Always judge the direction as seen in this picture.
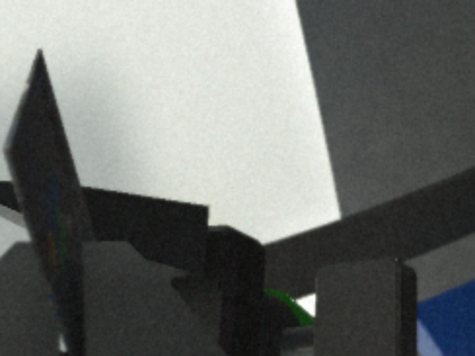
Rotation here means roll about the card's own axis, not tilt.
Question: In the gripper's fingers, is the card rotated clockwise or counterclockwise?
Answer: Counterclockwise
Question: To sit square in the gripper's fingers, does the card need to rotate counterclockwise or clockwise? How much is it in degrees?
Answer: Clockwise, 15°
